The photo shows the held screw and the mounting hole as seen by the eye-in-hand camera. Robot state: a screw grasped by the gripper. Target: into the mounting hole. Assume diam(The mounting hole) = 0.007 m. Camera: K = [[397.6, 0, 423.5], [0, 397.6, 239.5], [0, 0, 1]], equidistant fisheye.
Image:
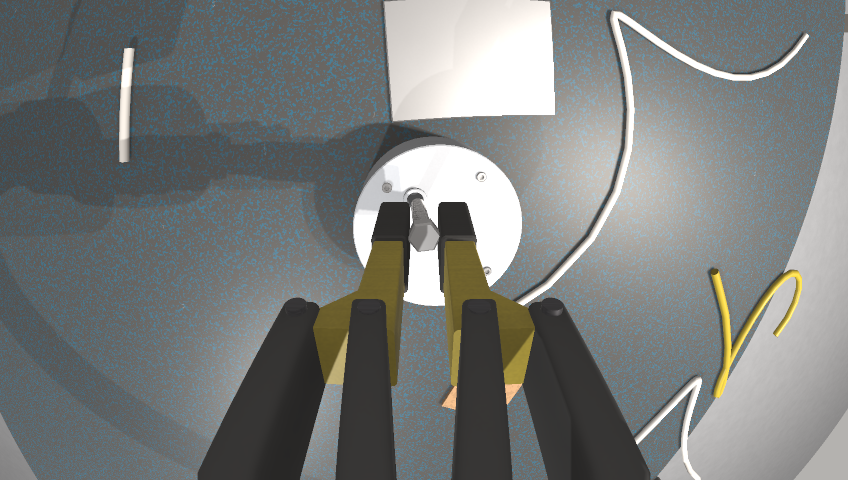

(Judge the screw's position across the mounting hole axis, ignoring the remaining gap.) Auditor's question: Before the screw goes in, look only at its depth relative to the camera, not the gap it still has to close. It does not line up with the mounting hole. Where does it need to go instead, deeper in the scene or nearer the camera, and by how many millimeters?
Nearer the camera, 1.1 mm
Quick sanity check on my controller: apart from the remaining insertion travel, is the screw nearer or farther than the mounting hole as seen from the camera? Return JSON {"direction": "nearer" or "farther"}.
{"direction": "farther"}
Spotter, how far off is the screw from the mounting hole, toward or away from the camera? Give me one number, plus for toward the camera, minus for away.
-1.1 mm
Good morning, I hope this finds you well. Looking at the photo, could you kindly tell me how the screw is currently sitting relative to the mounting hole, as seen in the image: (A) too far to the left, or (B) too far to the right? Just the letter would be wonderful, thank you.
B
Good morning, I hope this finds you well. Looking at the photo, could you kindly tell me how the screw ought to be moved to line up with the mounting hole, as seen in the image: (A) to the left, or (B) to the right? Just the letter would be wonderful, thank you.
A
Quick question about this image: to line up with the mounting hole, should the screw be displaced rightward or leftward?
It should be displaced leftward.
